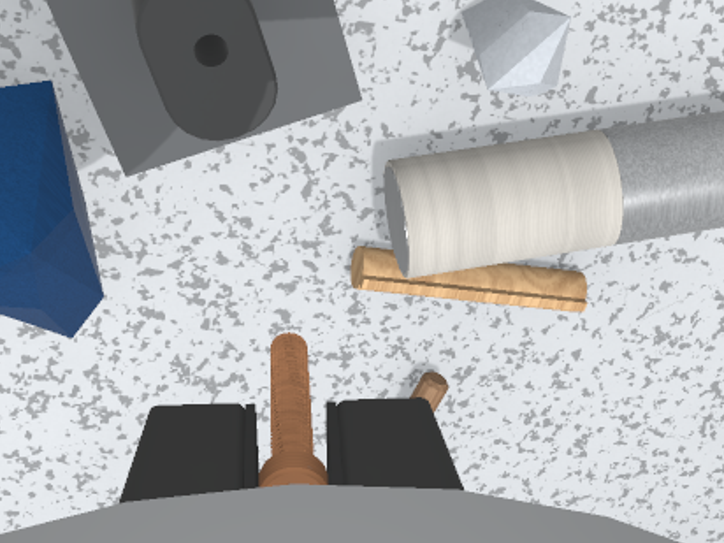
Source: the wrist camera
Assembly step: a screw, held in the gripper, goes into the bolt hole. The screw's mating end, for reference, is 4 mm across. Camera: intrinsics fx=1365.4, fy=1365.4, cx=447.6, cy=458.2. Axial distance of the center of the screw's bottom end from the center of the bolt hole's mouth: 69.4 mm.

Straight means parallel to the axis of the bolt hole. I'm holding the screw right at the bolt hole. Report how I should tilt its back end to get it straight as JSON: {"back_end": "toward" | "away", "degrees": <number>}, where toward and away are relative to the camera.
{"back_end": "away", "degrees": 9}
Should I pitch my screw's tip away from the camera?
No.
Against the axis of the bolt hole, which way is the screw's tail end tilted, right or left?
left
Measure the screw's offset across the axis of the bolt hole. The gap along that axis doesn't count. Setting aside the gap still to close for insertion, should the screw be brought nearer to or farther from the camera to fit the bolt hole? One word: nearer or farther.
farther
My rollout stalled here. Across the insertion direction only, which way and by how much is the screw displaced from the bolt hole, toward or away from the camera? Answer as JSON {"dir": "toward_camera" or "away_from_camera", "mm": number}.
{"dir": "toward_camera", "mm": 0.7}
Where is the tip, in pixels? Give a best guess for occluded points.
[288, 347]
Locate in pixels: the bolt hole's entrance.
[211, 50]
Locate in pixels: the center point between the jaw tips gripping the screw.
[293, 476]
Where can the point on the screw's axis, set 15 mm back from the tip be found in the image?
[291, 427]
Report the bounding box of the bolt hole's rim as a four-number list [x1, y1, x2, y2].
[193, 34, 228, 66]
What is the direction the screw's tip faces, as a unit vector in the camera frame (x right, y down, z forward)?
[-0.11, -0.58, 0.81]
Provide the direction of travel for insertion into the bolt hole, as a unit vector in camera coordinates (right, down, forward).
[-0.24, -0.67, 0.70]
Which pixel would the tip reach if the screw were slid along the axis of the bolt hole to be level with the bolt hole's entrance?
[209, 46]
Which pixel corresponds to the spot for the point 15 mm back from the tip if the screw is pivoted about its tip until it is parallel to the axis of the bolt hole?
[313, 442]
